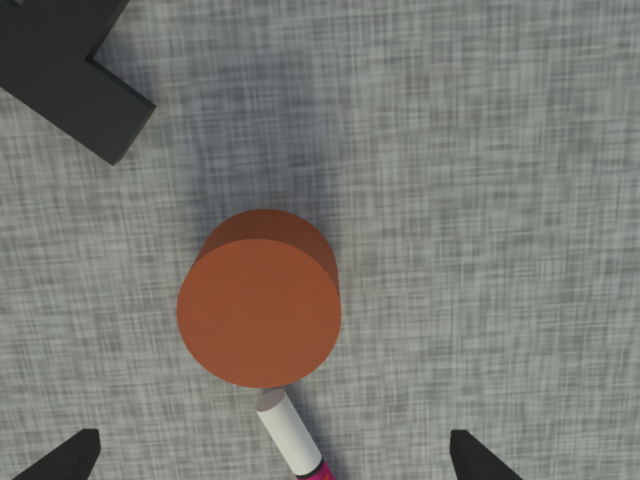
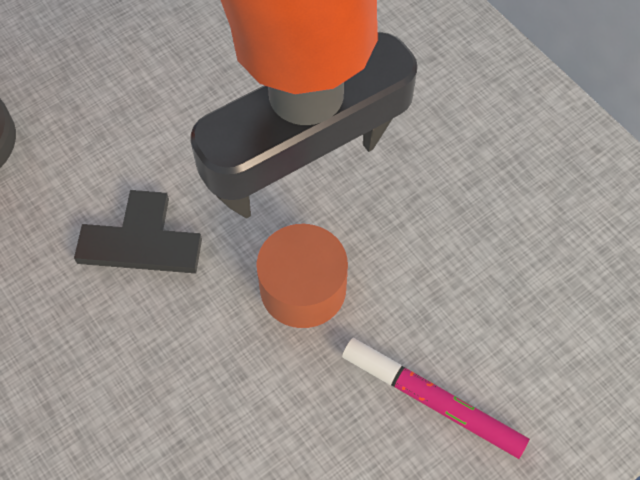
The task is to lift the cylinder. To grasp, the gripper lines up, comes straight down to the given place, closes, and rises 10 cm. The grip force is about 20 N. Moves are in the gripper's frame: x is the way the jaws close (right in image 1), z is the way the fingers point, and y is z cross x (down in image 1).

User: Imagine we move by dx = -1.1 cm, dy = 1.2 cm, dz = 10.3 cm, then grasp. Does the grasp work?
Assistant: Yes.

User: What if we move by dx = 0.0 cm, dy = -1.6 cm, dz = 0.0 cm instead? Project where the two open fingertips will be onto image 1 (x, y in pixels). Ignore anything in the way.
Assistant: (92, 382) and (455, 383)
